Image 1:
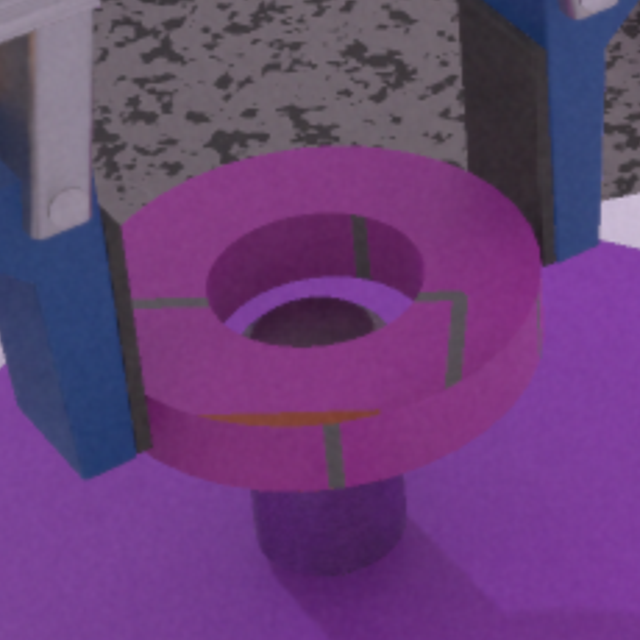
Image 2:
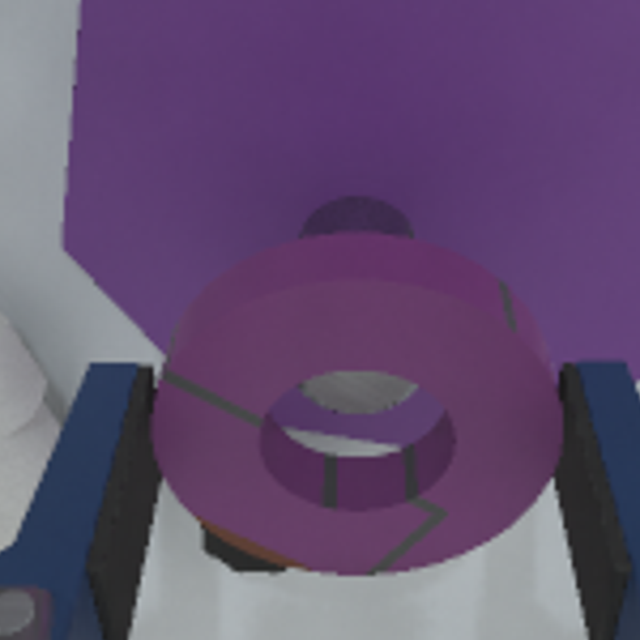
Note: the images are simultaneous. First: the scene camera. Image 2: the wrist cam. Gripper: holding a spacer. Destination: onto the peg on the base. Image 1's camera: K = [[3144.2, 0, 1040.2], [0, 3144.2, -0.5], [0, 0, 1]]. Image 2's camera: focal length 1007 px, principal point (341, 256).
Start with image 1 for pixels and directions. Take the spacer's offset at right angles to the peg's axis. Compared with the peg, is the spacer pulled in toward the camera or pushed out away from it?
Pulled in

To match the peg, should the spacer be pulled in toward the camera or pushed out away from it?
Pushed out

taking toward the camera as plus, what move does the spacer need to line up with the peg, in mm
-3 mm

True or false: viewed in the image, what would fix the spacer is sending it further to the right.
False

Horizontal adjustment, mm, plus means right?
-1 mm
